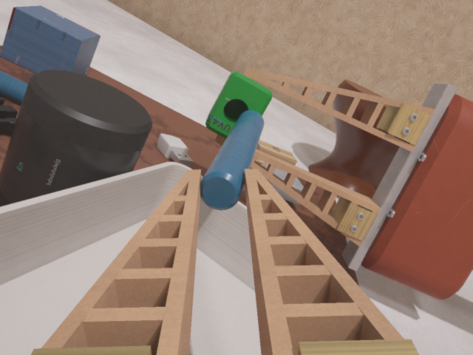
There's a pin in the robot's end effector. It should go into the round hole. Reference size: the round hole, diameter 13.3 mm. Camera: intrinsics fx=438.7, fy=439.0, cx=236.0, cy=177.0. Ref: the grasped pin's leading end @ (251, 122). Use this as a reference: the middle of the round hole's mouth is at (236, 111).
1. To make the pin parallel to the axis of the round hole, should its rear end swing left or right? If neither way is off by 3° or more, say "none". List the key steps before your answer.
Leading end at (251, 122)
50 mm back along its center line: (237, 153)
If it were straight, that would be at (257, 139)
The difference has a component of 20.6 px left
At about 2.58 px/mm, that's 20.6 / 2.58 = 8.0 mm
Its rear end leans asin(8.0 / 50) = 9° that way, so its leading end points right
Answer: Right
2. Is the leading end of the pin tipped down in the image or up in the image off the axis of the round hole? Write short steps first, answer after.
Leading end at (251, 122)
50 mm back along its center line: (237, 153)
If it were straight, that would be at (257, 139)
The difference has a component of 13.9 px down in the image
At about 2.54 px/mm, that's 13.9 / 2.54 = 5.5 mm
Its rear end leans asin(5.5 / 50) = 6° that way, so its leading end points up in the image
Answer: Up
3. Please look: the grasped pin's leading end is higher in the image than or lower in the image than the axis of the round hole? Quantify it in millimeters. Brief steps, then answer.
Leading end at (251, 122), round hole at (236, 111)
Gap along the axis ≈ 13.1 mm
Pushed straight in, it lands at (249, 119)
Its miss has a component of 7.6 px down in the image
Scale that way ≈ 1.92 px/mm
Offset = 7.6 / 1.92 = 4.0 mm
Answer: Lower, 4.0 mm
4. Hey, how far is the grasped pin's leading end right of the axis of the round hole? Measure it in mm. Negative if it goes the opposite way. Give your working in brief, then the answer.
Leading end at (251, 122), round hole at (236, 111)
Gap along the axis ≈ 13.1 mm
Pushed straight in, it lands at (249, 119)
Its miss has a component of 13.9 px right
Scale that way ≈ 1.91 px/mm
Offset = 13.9 / 1.91 = 7.3 mm
Answer: 7.3
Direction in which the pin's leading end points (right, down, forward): [0.14, -0.36, 0.92]
